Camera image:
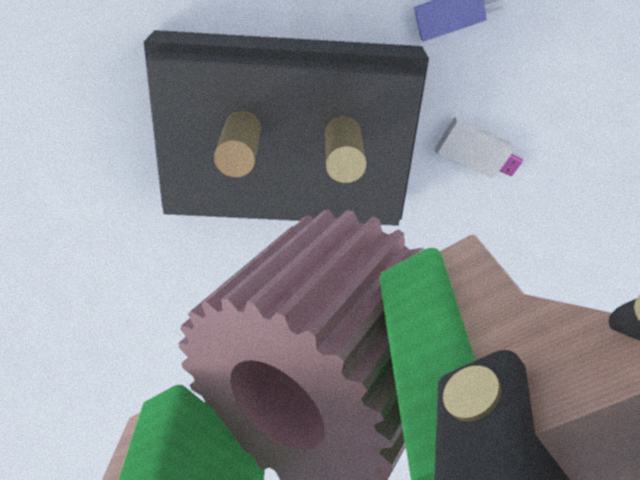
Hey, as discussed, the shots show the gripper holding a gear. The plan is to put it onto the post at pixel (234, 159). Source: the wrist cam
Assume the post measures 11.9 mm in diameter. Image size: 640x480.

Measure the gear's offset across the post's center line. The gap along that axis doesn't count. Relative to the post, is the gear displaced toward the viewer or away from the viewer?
Toward the viewer

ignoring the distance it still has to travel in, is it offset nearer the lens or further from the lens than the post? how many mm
nearer the lens, 22 mm

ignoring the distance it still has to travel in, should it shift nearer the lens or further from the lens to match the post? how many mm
further from the lens, 22 mm

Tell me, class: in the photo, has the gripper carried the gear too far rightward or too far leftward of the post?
It has carried it too far rightward.

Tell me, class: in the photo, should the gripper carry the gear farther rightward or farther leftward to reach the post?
It should carry it farther leftward.

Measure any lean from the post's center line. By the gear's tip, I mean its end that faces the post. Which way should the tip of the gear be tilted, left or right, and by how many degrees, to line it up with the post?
Left, 31 degrees

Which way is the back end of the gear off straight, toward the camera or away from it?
Away from the camera, by 5°.

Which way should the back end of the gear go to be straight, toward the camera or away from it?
Toward the camera, by 5°.
